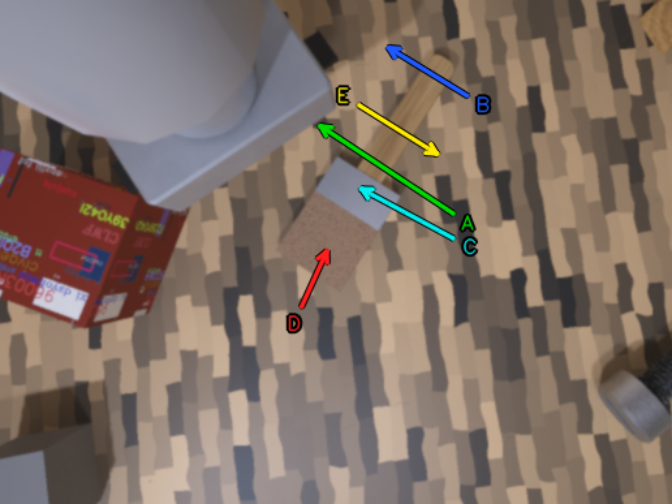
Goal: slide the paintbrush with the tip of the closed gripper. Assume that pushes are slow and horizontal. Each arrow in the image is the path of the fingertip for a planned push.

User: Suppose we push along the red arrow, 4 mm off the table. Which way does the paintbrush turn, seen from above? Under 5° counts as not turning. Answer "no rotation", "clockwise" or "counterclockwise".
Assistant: no rotation
